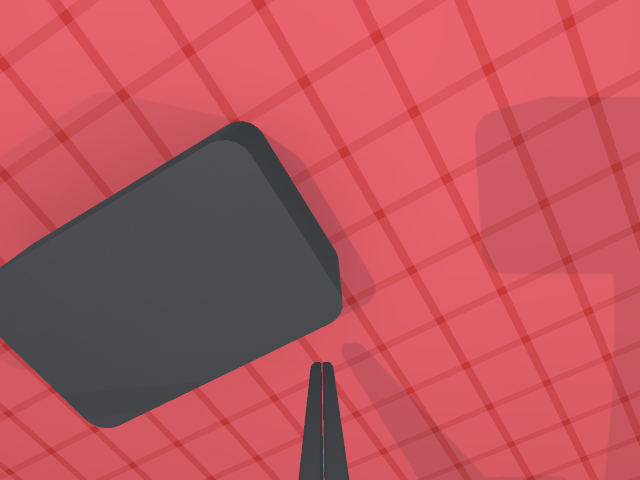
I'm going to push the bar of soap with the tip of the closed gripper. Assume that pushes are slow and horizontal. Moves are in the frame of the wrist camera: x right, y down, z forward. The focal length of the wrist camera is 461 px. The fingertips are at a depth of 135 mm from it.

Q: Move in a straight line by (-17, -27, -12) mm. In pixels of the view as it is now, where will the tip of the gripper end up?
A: (259, 276)

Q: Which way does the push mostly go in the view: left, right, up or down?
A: up

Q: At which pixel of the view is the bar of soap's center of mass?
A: (171, 281)

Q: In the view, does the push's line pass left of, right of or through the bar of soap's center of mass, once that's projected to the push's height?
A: Right of it

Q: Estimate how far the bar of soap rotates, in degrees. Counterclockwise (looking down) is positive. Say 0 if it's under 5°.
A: 19

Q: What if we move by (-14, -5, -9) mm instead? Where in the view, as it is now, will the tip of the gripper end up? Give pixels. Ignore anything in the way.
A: (271, 356)
